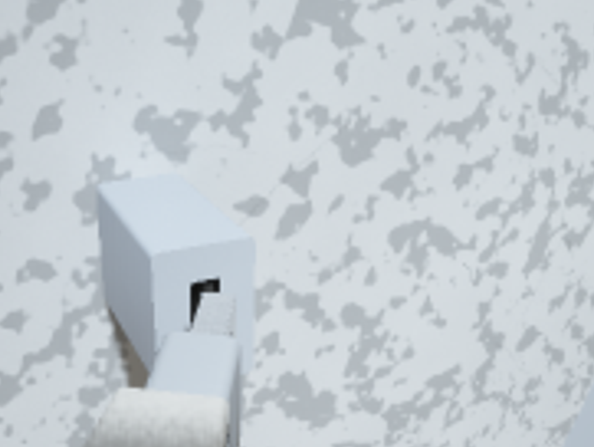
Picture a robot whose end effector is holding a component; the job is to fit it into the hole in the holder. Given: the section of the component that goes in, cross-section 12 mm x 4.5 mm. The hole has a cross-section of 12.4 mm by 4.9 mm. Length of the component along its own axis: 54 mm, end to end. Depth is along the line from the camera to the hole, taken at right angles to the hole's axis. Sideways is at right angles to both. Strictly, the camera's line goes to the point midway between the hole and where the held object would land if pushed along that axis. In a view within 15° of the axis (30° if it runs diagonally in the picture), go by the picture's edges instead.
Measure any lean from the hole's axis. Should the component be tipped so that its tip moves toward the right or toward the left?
Its tip should move toward the left.
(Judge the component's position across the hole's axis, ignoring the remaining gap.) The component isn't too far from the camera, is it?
No, it isn't.
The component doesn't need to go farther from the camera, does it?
Yes, it does.
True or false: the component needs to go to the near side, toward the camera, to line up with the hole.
False
